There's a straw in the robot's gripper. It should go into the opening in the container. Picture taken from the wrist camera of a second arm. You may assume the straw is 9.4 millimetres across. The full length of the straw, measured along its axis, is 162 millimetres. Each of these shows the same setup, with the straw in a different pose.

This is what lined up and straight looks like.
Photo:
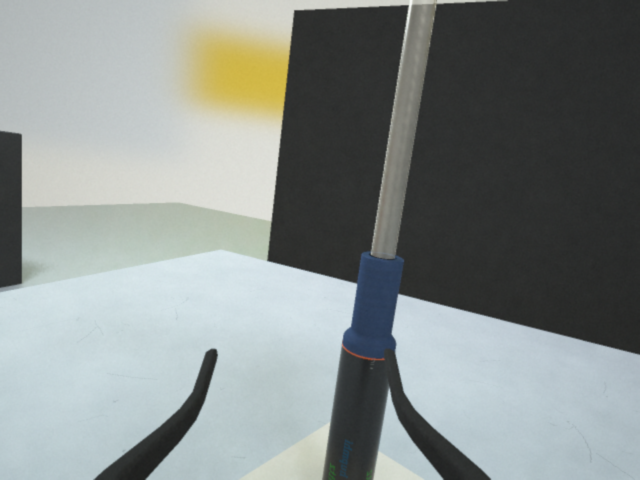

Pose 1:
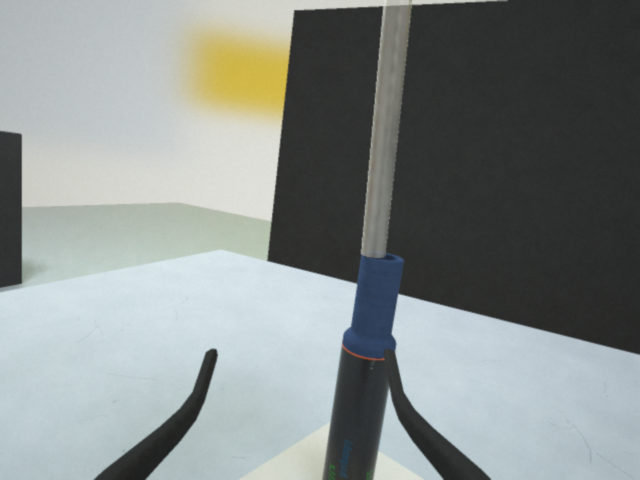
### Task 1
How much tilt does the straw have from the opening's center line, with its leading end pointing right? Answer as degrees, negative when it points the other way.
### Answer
+3
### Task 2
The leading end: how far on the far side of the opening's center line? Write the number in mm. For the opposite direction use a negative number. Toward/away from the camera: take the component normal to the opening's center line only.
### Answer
-2.2
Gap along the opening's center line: 0.6 mm

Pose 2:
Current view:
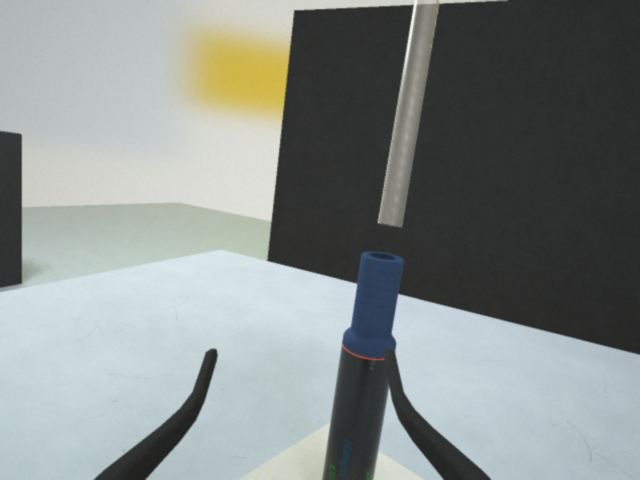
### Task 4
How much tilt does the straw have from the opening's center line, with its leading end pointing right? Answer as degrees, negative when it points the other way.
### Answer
0
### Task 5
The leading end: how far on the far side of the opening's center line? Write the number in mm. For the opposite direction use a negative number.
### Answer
+1.6
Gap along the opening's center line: 12.6 mm

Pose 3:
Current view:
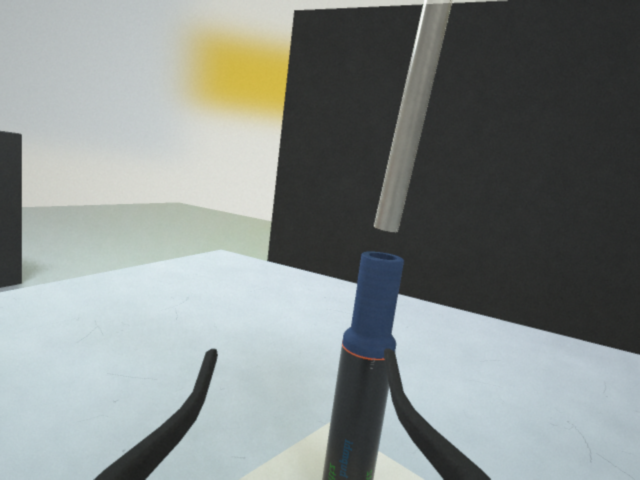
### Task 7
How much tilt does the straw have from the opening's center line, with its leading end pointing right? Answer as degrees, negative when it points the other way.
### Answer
-4
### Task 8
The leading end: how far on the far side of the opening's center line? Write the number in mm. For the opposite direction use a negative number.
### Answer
-1.6
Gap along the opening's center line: 11.2 mm

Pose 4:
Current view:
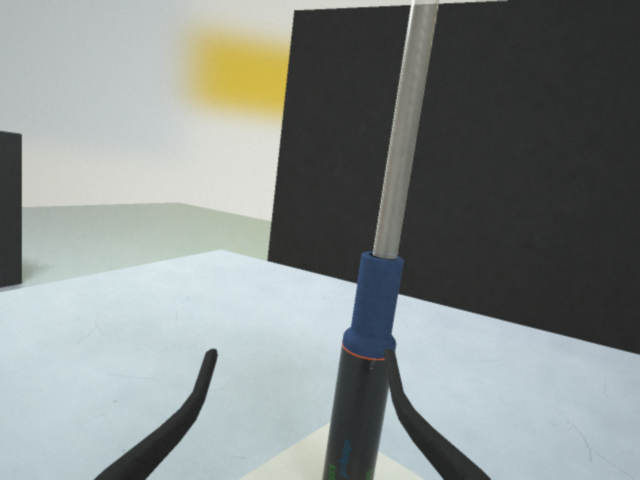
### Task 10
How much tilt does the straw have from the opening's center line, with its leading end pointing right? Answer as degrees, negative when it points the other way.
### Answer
0
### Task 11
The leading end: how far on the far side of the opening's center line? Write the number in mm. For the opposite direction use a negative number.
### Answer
+0.3
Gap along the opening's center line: 0.2 mm

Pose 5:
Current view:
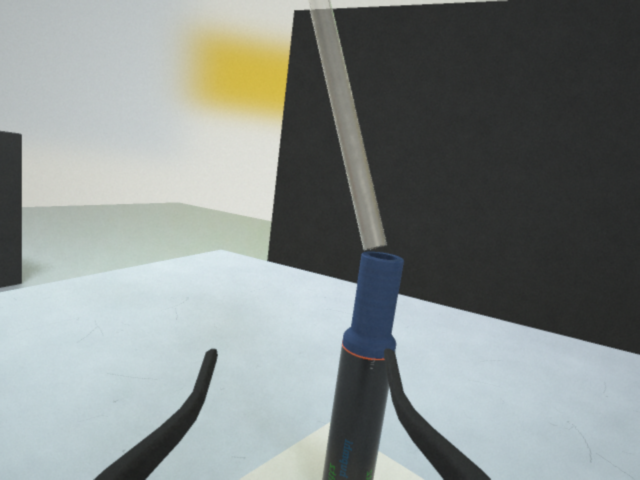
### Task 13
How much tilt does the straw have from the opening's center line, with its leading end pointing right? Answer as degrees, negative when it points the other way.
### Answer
+22
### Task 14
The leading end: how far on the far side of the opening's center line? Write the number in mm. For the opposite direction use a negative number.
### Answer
+1.9
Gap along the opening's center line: 2.7 mm

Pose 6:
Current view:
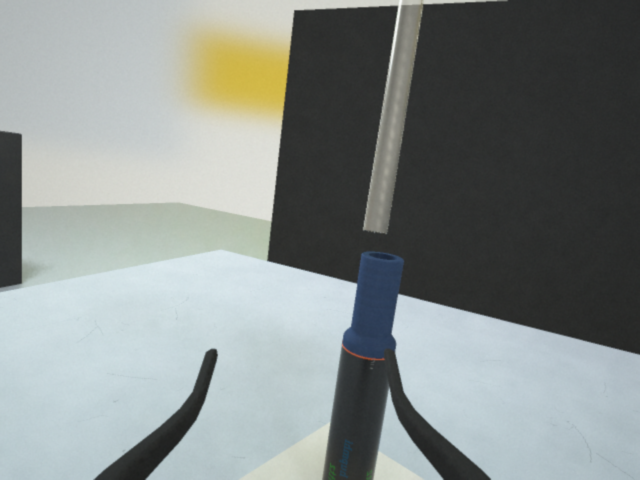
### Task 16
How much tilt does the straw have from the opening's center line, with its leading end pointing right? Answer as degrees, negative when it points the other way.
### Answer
0
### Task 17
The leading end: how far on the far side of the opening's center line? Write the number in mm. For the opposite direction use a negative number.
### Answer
+0.2
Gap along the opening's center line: 9.2 mm
